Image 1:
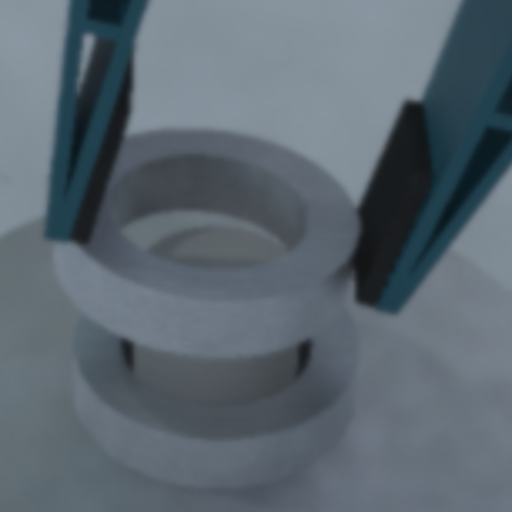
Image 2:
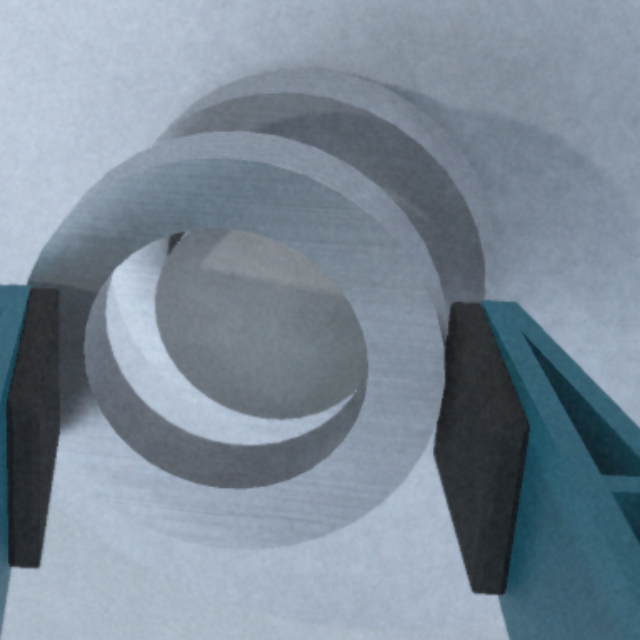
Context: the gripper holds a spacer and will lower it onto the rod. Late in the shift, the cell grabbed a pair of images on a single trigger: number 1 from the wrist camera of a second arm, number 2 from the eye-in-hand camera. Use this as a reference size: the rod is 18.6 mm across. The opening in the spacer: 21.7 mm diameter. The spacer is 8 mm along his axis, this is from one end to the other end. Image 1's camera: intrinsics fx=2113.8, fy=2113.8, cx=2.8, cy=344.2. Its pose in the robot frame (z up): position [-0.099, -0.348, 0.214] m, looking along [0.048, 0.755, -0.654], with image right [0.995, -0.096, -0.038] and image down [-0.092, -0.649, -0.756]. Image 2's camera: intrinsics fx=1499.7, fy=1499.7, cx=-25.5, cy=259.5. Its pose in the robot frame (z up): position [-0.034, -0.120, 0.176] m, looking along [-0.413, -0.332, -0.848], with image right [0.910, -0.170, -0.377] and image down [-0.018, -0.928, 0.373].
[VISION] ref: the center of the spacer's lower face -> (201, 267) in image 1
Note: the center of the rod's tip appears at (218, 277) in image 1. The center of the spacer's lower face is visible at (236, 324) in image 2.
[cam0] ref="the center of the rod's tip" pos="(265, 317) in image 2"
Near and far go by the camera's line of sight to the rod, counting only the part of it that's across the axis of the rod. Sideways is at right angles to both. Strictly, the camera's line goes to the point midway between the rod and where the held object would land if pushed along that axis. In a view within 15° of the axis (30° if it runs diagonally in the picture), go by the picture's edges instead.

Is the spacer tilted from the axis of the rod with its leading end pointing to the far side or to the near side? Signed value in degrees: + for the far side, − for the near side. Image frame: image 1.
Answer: -3
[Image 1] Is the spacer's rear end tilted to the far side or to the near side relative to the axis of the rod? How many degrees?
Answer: 3° to the far side
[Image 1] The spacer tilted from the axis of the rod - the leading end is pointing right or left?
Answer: left
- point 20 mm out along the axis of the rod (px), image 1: (223, 129)
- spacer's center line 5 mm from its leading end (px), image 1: (205, 230)
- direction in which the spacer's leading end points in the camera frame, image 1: [-0.05, 0.78, 0.62]
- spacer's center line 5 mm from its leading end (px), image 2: (227, 348)
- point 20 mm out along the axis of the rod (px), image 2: (204, 433)
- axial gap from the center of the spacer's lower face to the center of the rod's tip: 1.6 mm
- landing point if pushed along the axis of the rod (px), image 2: (241, 316)
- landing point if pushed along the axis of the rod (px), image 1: (200, 278)
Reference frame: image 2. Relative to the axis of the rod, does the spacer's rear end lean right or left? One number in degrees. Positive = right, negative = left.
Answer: 3
